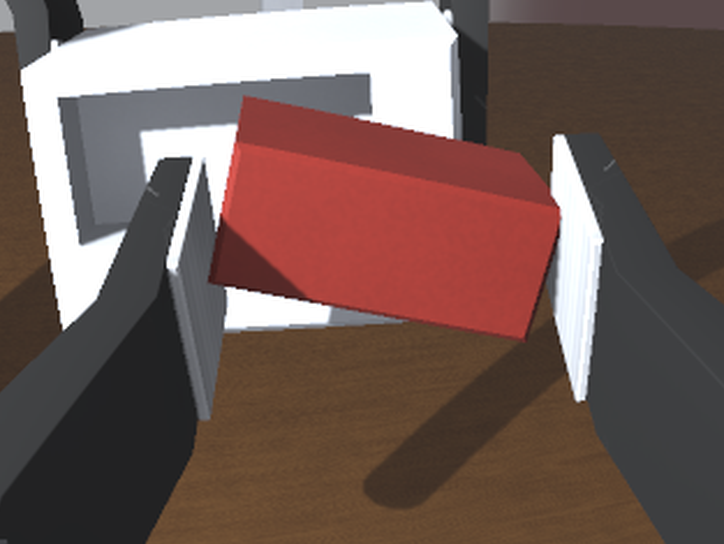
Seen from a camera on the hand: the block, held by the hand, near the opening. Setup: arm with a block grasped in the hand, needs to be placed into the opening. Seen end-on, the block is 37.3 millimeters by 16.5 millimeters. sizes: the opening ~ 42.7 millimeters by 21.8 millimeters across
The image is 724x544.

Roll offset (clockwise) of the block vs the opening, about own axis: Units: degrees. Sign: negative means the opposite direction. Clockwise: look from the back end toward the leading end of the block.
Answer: +17

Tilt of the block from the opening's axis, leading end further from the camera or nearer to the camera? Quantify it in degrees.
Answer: 1 deg further

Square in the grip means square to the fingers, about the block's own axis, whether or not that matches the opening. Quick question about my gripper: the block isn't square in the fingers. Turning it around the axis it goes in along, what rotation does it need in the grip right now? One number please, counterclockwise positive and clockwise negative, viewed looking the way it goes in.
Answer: 17°

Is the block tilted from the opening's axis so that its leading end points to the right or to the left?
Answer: left

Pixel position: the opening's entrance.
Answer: (218, 162)

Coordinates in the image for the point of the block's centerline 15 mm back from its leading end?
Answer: (380, 217)

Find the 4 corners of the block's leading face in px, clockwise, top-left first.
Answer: (248, 101), (511, 156), (482, 258), (227, 207)

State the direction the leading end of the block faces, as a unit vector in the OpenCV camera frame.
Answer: [-0.01, -0.34, 0.94]

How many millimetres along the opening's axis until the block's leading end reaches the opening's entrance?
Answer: 2.9 mm

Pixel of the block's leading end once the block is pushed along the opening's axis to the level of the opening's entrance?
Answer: (369, 175)

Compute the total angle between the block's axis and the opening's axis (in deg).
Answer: 3
